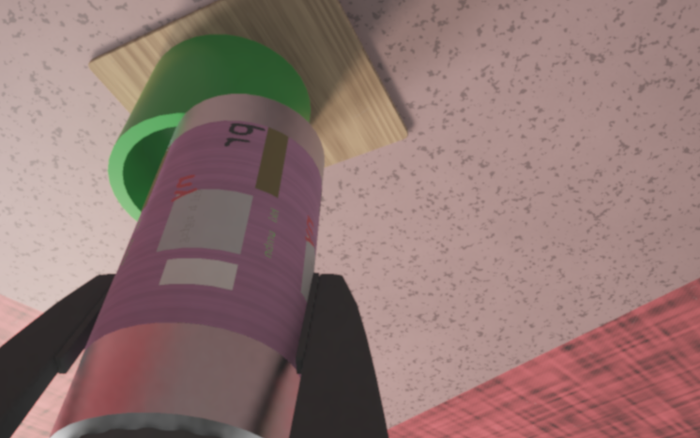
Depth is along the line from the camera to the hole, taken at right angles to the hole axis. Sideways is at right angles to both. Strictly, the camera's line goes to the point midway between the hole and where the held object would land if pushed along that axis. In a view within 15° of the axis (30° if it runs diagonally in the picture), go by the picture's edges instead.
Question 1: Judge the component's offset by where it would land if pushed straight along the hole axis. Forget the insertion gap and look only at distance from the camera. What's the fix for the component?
Move it away from the camera.
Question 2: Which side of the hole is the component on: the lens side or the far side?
the lens side
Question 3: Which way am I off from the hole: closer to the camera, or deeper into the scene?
Closer to the camera.
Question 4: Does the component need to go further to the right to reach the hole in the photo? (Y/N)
N
